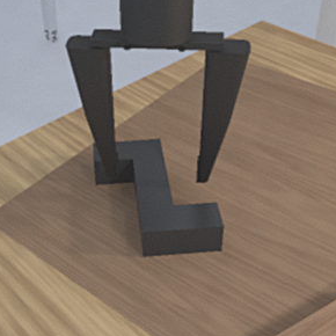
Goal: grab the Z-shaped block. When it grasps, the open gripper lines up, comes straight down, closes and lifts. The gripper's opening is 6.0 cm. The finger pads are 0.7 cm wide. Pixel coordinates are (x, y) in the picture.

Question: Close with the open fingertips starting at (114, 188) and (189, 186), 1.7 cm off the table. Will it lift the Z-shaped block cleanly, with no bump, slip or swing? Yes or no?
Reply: Yes
